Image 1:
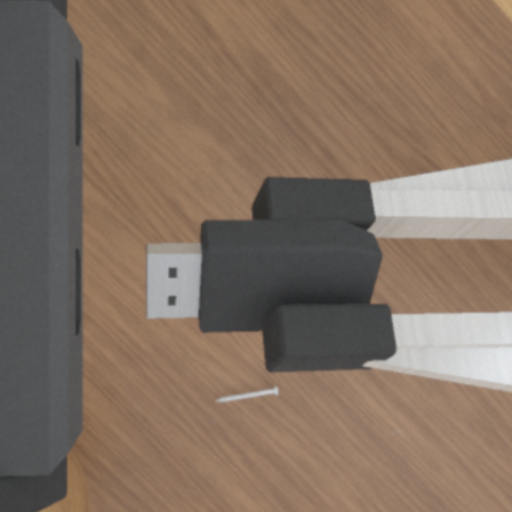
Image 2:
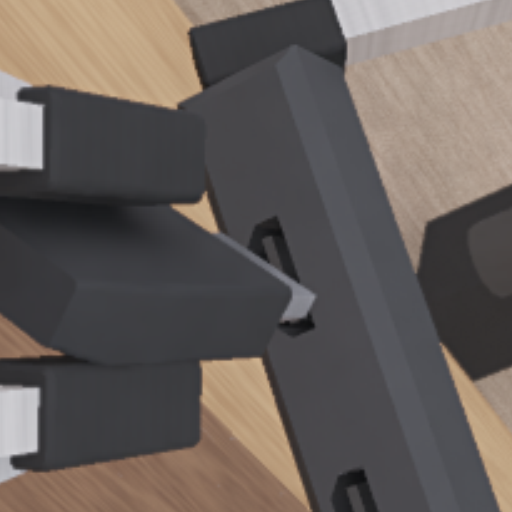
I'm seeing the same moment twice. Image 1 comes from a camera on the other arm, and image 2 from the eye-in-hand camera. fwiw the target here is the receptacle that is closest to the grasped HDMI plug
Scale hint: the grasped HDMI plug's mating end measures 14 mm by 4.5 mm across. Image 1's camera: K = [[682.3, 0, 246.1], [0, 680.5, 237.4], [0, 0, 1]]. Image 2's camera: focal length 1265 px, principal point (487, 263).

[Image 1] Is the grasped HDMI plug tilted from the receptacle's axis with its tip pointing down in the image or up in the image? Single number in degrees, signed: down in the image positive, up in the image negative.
1
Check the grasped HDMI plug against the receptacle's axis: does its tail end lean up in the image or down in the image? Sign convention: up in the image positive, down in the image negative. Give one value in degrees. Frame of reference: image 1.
1
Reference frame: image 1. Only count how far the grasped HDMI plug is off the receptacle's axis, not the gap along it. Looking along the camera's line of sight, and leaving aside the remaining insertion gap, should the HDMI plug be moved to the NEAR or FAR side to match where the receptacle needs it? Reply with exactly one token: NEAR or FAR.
FAR
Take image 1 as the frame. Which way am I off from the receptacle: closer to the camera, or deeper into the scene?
Closer to the camera.
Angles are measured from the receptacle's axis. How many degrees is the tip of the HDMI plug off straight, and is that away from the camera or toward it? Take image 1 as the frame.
5°, toward the camera
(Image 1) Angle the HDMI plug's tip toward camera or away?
away
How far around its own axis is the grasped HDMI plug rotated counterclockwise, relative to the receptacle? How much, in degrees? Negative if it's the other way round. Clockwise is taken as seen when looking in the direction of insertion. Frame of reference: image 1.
38
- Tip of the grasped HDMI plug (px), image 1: (146, 278)
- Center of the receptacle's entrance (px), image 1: (78, 291)
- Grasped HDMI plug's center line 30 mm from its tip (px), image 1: (322, 276)
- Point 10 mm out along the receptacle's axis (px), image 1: (137, 291)
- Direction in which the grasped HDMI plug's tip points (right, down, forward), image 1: [-0.99, 0.01, -0.15]
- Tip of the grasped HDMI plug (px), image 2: (261, 281)
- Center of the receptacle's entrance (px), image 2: (277, 279)
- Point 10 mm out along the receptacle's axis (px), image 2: (236, 274)
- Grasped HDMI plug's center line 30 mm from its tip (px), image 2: (74, 274)
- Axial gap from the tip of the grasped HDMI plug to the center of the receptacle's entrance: 12 mm
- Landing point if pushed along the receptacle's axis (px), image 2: (308, 286)
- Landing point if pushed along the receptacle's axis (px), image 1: (74, 278)
